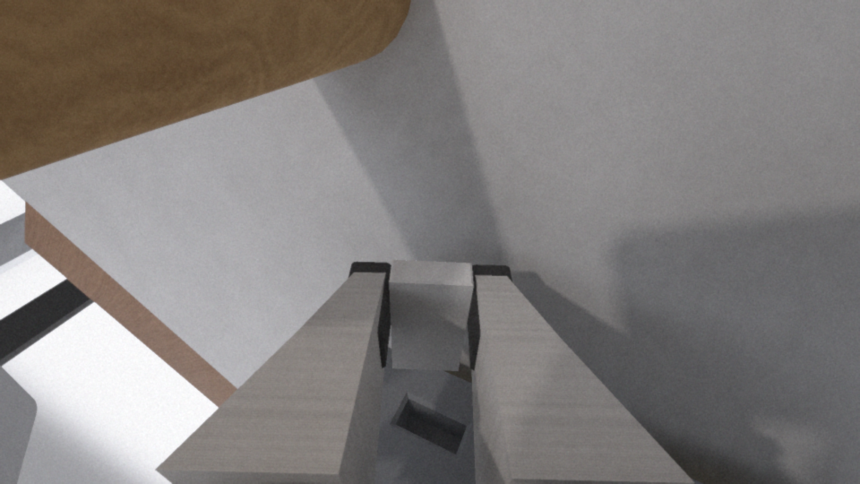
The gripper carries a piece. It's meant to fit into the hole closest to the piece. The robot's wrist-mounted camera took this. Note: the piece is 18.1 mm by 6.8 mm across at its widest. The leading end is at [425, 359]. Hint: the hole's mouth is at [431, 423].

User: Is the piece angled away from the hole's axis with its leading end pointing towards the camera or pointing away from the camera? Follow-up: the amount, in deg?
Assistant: 1° away
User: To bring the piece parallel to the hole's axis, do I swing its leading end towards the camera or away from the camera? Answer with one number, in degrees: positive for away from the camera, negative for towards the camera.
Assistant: -1
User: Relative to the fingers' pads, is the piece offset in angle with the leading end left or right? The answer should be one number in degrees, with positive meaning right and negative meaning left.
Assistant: -2
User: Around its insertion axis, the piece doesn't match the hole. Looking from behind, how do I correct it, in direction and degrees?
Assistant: Clockwise by 24°
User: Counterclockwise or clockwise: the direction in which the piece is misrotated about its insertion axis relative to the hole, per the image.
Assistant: counterclockwise
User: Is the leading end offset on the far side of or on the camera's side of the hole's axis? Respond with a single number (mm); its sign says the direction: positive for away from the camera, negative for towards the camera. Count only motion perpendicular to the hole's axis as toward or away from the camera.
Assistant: +7.7
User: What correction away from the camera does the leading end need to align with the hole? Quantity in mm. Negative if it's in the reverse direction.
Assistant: -7.7
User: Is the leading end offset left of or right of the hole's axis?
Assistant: left
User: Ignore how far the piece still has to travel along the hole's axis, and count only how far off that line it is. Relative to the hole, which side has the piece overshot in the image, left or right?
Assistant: Left
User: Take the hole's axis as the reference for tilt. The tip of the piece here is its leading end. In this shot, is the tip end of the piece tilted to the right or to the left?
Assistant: It's tilted to the left.
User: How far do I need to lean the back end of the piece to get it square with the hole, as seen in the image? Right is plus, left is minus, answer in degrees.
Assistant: -2°
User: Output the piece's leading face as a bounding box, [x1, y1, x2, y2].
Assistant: [394, 349, 456, 370]
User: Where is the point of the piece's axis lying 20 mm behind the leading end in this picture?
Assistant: [428, 317]
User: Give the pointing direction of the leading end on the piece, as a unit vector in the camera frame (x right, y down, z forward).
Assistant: [-0.05, 0.75, 0.66]
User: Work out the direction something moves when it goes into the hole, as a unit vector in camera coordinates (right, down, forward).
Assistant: [-0.02, 0.76, 0.65]
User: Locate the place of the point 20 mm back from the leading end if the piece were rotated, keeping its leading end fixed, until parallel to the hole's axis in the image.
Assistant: [426, 315]
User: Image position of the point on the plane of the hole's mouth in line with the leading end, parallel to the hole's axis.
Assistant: [424, 398]
